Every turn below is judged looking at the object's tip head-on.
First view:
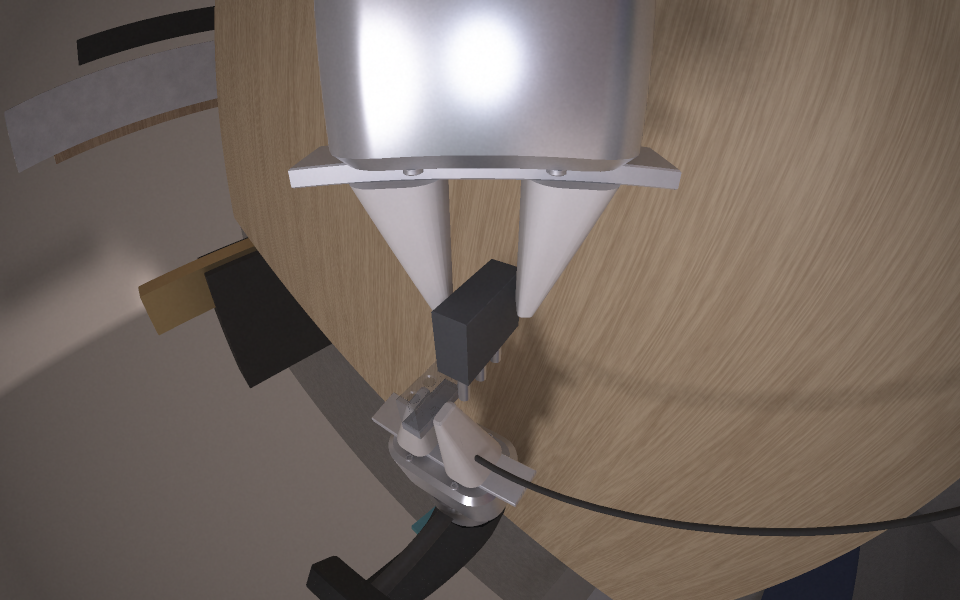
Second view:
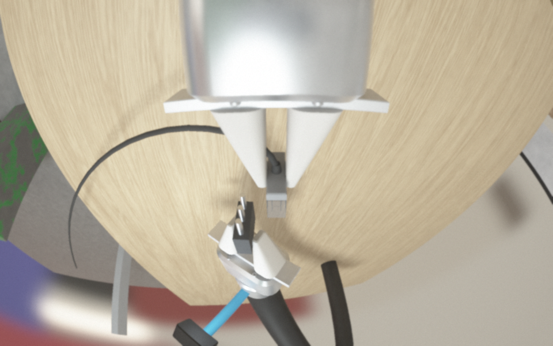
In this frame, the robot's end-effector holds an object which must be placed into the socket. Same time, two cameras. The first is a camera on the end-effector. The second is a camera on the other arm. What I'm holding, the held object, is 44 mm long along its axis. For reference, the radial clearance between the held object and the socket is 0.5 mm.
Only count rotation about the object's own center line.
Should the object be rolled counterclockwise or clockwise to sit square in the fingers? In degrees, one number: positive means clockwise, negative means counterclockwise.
31

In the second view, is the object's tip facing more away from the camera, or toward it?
toward

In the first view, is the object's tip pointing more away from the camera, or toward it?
away
